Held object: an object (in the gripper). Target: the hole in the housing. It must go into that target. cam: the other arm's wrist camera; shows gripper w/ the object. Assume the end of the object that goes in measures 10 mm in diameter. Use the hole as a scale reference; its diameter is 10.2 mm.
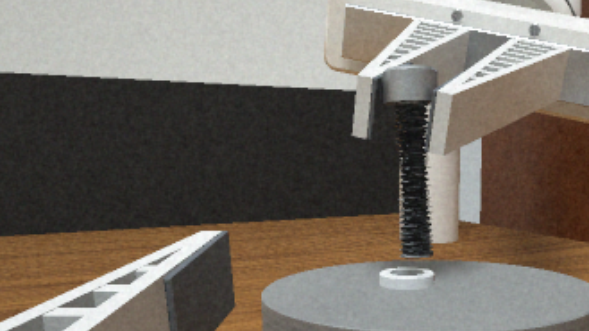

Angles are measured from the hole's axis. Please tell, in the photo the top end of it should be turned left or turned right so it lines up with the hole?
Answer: right

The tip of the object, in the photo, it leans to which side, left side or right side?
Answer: right

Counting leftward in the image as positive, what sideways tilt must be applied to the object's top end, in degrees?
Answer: -2°

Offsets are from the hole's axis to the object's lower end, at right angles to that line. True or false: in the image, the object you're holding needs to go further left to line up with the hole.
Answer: True

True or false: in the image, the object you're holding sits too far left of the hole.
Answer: False

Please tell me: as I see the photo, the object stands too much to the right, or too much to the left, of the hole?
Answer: Too much to the right
